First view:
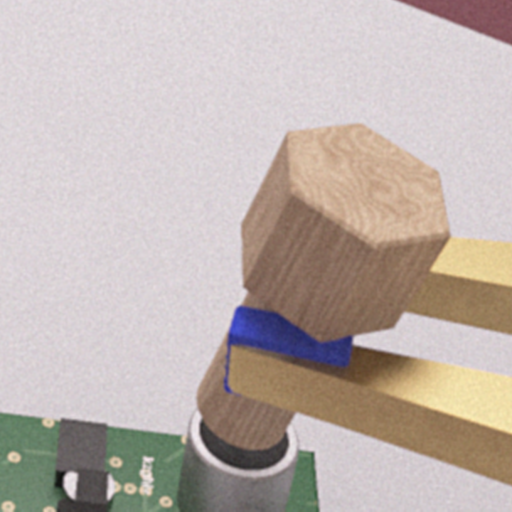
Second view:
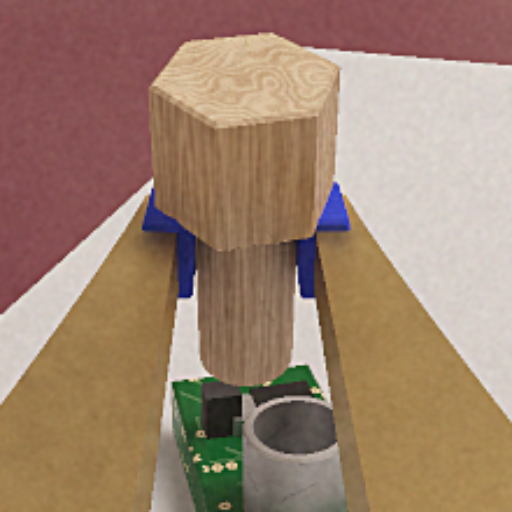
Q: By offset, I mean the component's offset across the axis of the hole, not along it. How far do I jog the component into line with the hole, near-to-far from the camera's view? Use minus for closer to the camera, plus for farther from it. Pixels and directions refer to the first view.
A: +7.8 mm
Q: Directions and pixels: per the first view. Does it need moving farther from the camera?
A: Yes.
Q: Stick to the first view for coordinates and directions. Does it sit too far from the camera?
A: No.
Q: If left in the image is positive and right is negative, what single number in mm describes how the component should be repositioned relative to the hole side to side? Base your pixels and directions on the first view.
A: -1.1 mm
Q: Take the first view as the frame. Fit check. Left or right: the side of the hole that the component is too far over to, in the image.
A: Left
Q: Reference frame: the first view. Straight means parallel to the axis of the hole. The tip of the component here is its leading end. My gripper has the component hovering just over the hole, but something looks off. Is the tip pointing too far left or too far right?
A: Too far left.
